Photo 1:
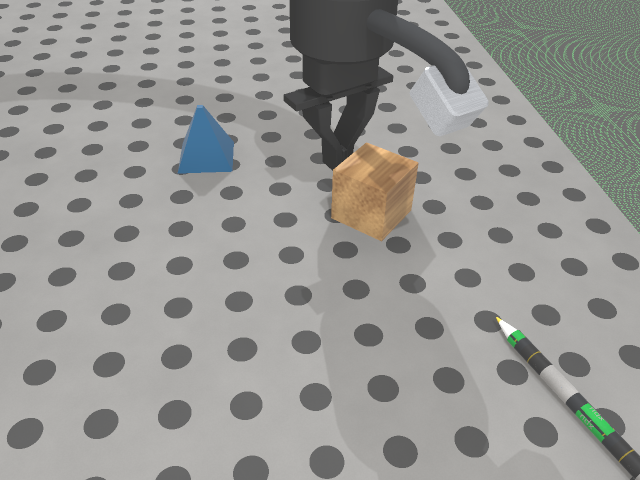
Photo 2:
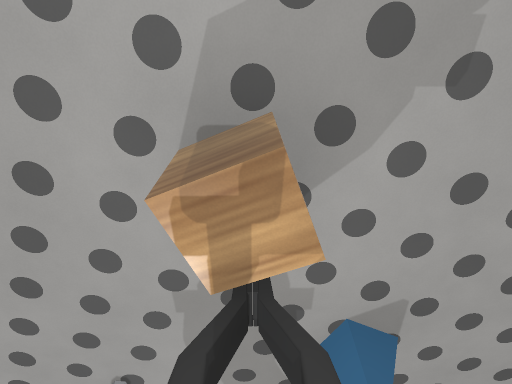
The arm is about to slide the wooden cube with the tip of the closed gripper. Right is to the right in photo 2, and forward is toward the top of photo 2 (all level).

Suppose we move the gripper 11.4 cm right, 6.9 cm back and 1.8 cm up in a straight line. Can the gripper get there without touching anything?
Yes.
